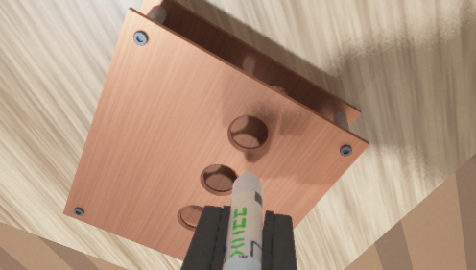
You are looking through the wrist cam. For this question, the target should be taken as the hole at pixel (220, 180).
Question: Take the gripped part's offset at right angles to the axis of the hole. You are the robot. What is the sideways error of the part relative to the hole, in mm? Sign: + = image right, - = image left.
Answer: +9.7 mm
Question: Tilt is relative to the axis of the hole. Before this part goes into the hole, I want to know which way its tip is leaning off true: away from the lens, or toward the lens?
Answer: Away from the lens
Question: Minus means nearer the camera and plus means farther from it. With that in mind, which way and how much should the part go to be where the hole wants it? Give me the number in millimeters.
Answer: +8.1 mm
